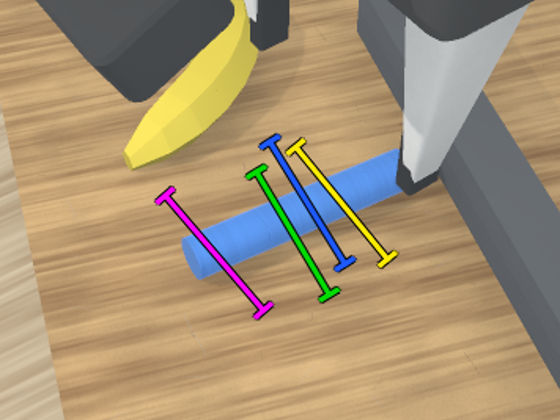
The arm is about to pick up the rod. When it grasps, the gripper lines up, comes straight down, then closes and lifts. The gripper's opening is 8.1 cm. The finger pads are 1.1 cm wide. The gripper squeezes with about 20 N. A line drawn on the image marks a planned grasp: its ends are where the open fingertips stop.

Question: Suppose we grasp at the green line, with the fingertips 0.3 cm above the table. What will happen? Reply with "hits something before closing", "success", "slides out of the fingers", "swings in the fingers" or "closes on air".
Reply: success
